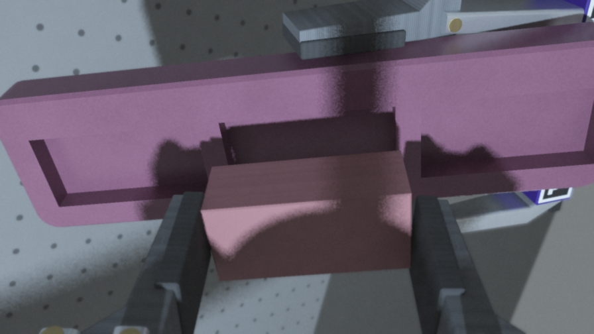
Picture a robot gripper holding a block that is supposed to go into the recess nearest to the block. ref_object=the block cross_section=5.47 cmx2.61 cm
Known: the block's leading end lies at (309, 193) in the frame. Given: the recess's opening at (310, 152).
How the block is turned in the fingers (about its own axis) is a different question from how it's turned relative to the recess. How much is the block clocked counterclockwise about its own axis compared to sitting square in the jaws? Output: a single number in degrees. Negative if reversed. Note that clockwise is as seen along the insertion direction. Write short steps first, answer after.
Across its leading end, its midline runs from (222, 201) to (399, 186)
Square in the fingers, that would run from (220, 192) to (399, 195)
So it's rolled about 7° counterclockwise
So: 7
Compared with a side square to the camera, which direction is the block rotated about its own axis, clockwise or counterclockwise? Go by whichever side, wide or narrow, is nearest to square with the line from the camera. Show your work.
Across its leading end, its midline runs from (222, 201) to (399, 186)
Square to the camera, that would run from (220, 193) to (399, 194)
So it's rolled about 6° counterclockwise
So: Counterclockwise
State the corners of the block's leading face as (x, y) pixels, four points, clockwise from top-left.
(213, 167), (399, 150), (400, 219), (229, 232)
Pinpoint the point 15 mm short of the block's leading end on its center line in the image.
(309, 226)
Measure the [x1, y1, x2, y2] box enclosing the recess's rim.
[218, 106, 396, 192]
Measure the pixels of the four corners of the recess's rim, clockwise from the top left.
(218, 123), (395, 106), (396, 179), (234, 192)
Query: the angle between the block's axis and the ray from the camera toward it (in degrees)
37
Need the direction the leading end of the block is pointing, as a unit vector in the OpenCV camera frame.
[0.02, -0.56, 0.83]
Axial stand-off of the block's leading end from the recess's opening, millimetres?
22.8 mm
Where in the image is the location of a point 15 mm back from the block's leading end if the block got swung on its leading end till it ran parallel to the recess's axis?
(309, 226)
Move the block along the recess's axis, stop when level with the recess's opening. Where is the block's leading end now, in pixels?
(310, 153)
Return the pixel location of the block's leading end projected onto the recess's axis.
(309, 192)
